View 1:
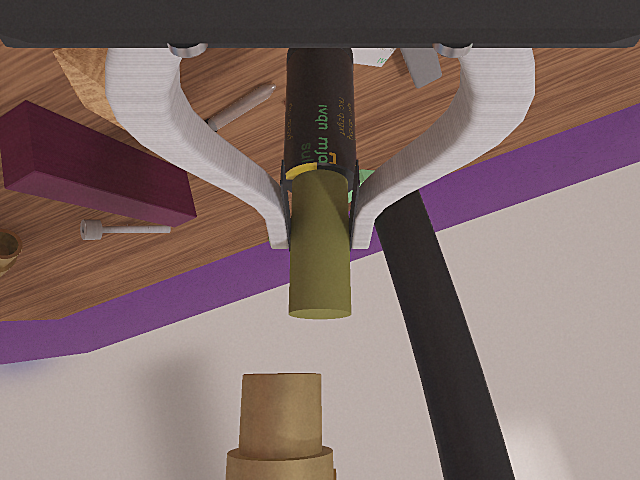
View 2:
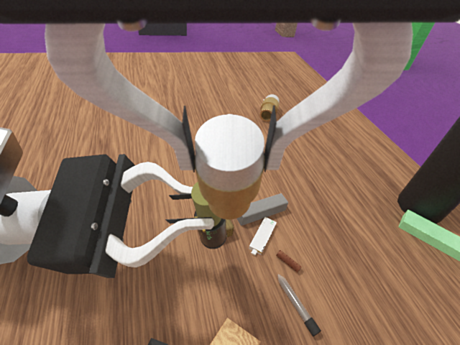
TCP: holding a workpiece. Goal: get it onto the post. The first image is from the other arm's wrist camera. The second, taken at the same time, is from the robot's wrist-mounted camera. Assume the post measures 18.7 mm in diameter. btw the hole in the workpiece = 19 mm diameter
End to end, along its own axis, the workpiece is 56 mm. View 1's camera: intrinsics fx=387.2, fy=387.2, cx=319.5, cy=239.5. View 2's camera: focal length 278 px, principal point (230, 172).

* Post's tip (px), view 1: (320, 314)
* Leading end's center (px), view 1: (282, 373)
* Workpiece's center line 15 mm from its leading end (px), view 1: (281, 425)
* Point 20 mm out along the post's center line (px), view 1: (320, 386)
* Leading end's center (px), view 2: (229, 199)
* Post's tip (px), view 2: (205, 192)
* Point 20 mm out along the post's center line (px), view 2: (202, 177)
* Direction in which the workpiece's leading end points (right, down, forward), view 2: [0.00, 0.50, 0.87]
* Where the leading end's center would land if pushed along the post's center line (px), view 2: (229, 209)
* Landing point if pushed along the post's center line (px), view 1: (283, 322)
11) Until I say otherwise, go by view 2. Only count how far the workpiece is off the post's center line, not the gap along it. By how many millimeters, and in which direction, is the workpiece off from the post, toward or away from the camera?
14.0 mm toward the camera
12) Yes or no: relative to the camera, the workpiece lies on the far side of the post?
No
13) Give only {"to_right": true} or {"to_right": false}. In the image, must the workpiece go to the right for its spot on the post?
{"to_right": false}
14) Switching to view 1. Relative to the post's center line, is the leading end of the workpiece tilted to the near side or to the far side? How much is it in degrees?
0 degrees
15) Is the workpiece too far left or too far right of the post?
left
